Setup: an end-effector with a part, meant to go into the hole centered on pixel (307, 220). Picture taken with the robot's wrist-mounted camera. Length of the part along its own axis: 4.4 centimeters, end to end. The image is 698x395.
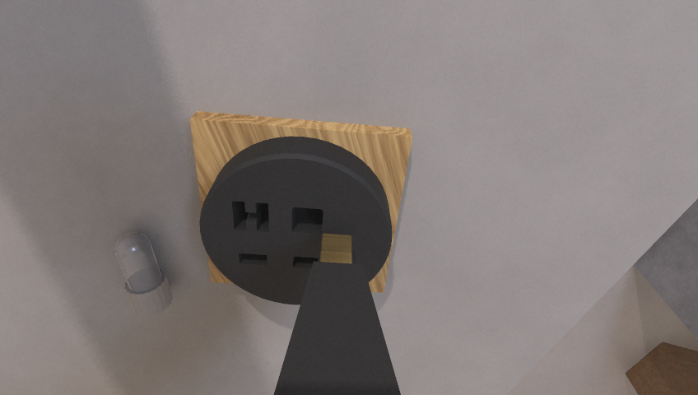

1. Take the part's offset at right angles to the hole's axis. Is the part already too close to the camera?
No

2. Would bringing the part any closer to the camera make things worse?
No

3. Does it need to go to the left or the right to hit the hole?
left

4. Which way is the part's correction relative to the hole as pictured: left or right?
Left
